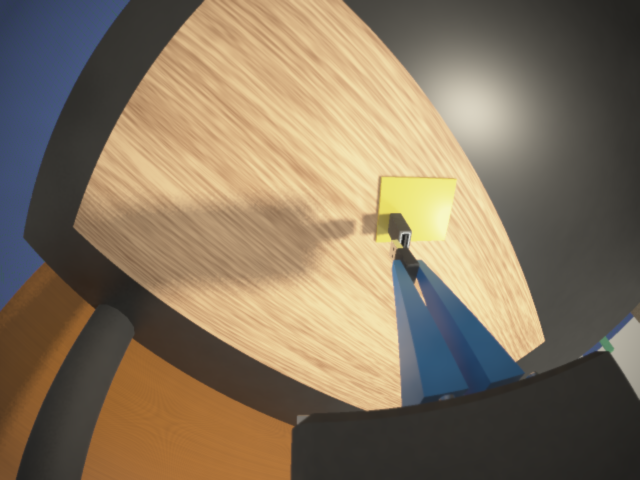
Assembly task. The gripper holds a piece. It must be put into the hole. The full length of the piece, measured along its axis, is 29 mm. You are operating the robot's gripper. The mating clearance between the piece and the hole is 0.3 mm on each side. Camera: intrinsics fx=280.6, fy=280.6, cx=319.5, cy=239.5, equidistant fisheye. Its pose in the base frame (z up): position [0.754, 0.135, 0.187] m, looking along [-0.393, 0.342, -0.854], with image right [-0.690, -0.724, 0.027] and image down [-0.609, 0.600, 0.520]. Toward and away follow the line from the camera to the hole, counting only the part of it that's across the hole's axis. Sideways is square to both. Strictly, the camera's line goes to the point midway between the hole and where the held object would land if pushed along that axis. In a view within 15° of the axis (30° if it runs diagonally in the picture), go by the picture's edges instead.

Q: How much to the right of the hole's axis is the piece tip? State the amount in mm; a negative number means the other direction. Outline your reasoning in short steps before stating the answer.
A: Tip at (393, 247), hole at (404, 241)
Gap along the axis ≈ 3.4 mm
Pushed straight in, it lands at (391, 244)
Its miss has a component of 12.7 px to the left
Scale that way ≈ 1.51 px/mm
Offset = 12.7 / 1.51 = 8.4 mm
Answer: -8.4

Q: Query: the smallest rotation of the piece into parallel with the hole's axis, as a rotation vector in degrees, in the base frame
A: [-5, 5, 0]

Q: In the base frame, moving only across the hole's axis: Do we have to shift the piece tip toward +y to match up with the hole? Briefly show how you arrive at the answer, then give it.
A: Move to the right ≈ 8.4 mm, along [-0.23, -0.97, 0.00]
Move further from the camera ≈ 2.6 mm, along [-0.97, 0.23, 0.00]
y: 8.4 × -0.97 + 2.6 × 0.23 = -7.6 mm
Answer: No

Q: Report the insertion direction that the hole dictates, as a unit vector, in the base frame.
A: [0.00, 0.00, -1.00]

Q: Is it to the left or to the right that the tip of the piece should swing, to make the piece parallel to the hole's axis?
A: Right

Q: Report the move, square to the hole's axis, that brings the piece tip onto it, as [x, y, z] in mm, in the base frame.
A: [-4.5, -7.5, 0.0]

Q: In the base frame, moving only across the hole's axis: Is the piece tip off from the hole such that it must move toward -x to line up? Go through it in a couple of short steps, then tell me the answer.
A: Move to the right ≈ 8.4 mm, along [-0.23, -0.97, 0.00]
Move further from the camera ≈ 2.6 mm, along [-0.97, 0.23, 0.00]
x: 8.4 × -0.23 + 2.6 × -0.97 = -4.5 mm
Answer: Yes
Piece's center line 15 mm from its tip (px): (401, 260)
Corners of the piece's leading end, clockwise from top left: (391, 239), (397, 239), (394, 255), (388, 255)
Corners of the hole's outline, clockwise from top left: (402, 233), (409, 233), (406, 249), (399, 250)
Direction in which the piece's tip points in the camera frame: [-0.15, -0.51, 0.85]
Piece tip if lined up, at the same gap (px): (405, 244)
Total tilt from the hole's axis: 7 deg
